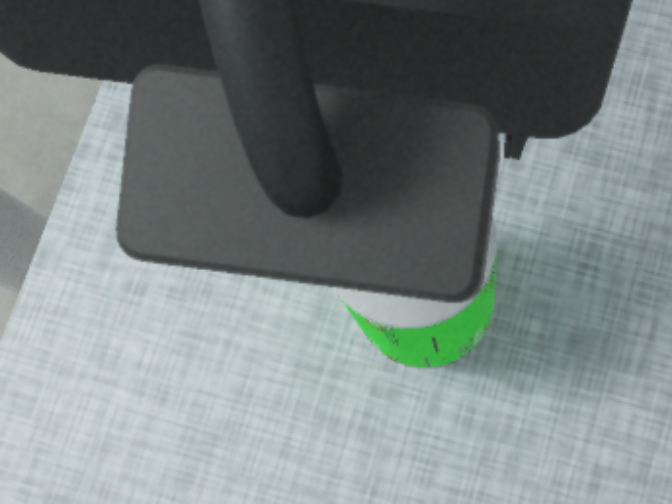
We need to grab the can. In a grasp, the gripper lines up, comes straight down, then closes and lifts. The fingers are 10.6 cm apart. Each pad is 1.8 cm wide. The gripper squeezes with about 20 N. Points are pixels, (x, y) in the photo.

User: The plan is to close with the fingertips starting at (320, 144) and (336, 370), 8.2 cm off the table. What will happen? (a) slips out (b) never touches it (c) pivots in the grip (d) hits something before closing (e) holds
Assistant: a
